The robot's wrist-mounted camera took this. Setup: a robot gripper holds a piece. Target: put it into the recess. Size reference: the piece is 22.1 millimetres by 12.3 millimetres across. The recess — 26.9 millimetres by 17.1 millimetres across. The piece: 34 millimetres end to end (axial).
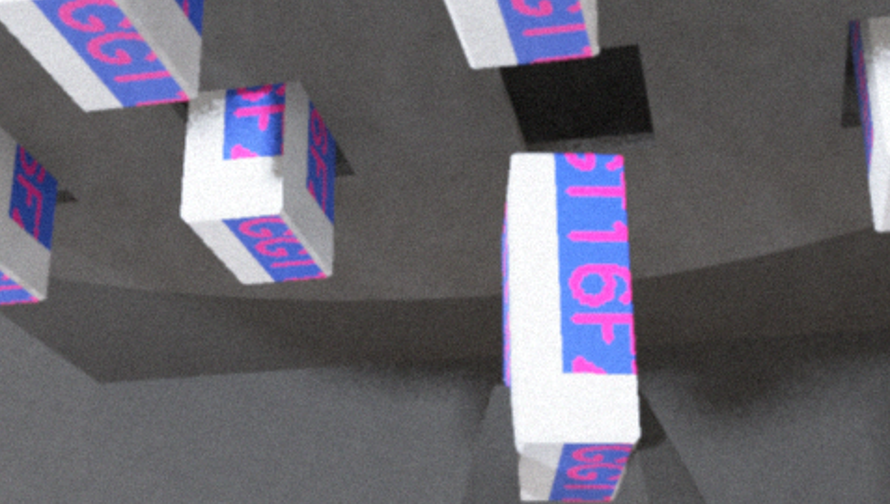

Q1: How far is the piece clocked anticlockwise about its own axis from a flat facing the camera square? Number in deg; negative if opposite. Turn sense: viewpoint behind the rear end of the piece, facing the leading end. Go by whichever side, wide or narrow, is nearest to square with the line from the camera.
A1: -6

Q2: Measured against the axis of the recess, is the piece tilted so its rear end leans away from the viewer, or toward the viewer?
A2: toward

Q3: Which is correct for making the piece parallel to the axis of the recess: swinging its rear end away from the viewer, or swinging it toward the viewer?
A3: away

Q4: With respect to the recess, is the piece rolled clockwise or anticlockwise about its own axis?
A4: clockwise

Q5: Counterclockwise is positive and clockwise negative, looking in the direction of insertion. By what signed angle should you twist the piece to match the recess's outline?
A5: +13°

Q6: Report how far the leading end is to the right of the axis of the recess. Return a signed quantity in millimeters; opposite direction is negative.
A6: -3

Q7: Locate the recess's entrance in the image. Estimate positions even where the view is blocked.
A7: [578, 105]

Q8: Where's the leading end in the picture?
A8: [558, 197]

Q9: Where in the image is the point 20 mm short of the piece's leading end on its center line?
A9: [564, 354]

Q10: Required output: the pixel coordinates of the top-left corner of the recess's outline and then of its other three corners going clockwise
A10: [490, 60], [638, 43], [656, 146], [525, 158]

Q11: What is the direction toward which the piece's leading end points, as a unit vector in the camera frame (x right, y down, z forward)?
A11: [0.01, -0.90, 0.45]

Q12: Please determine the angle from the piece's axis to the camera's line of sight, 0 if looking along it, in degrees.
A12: 62

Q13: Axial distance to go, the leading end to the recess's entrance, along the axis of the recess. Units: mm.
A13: 13 mm

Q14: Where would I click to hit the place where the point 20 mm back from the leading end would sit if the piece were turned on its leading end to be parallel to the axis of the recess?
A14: [565, 357]

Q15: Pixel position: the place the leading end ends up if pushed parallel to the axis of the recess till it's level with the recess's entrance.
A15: [555, 102]
